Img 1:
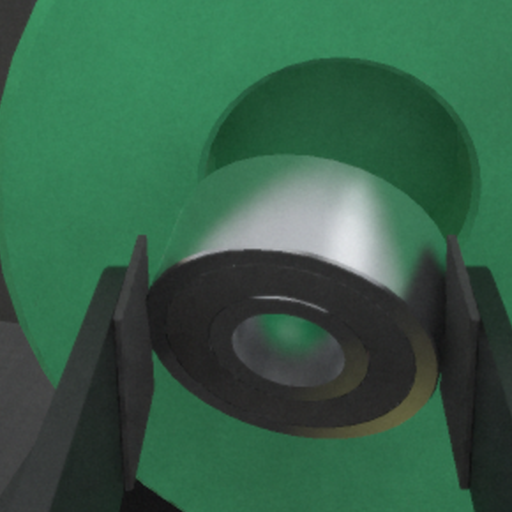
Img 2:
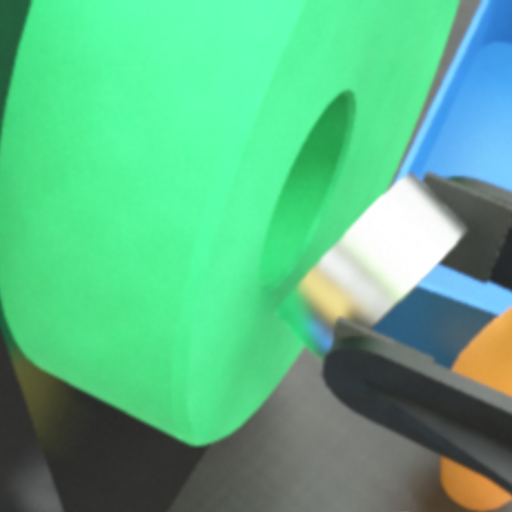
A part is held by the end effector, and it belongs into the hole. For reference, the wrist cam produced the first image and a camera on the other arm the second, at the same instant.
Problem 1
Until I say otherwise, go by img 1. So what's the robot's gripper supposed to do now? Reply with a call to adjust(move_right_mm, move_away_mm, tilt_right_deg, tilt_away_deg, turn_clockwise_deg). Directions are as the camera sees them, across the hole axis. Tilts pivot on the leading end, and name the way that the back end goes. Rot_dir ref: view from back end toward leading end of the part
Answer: adjust(3.8, -4.4, 12, -18, 0)
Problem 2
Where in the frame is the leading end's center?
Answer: (312, 257)
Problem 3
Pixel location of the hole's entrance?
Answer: (338, 191)
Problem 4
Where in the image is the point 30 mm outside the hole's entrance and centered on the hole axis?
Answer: (346, 316)
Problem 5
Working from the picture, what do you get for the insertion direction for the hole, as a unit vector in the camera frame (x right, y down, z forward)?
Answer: [0.01, -0.33, 0.94]
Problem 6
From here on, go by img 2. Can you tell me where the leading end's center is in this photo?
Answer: (341, 245)
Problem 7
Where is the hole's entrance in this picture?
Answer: (308, 195)
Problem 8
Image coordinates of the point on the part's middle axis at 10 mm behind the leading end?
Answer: (378, 283)
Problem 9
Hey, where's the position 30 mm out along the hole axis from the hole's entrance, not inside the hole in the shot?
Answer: (454, 260)
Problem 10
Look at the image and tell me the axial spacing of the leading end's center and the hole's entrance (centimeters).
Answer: 1.0
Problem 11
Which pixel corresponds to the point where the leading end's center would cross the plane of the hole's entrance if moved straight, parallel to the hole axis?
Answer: (297, 225)
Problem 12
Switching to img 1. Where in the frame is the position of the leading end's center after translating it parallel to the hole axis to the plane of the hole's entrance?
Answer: (311, 221)
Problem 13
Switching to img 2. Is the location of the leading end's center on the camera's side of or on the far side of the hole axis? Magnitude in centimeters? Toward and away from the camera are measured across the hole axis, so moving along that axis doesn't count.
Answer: 0.1 cm to the far side
